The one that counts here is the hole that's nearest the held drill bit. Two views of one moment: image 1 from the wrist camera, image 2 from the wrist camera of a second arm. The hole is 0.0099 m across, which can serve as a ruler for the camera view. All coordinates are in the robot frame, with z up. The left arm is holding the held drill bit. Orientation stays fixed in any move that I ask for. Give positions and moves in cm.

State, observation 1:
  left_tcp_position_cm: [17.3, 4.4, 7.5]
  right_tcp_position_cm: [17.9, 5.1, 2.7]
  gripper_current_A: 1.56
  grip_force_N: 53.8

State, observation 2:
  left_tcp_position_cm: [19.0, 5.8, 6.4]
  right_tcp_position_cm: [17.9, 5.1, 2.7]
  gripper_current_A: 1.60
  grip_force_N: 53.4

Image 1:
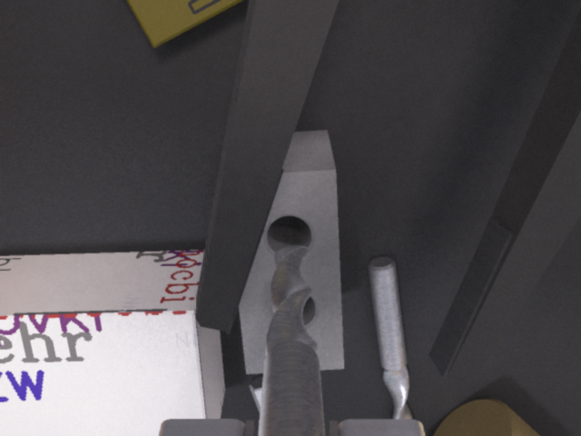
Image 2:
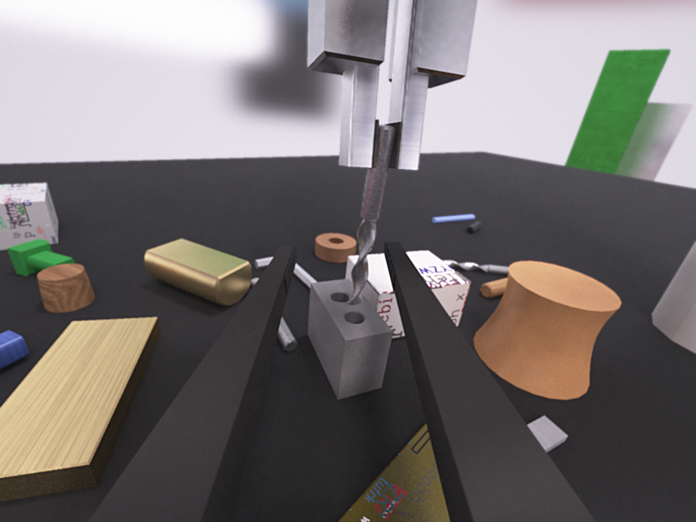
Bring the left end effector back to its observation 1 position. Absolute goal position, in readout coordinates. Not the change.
[17.3, 4.4, 7.5]
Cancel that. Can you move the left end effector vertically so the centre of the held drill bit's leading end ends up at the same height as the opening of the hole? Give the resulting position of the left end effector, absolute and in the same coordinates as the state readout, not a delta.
[19.0, 5.8, 5.6]
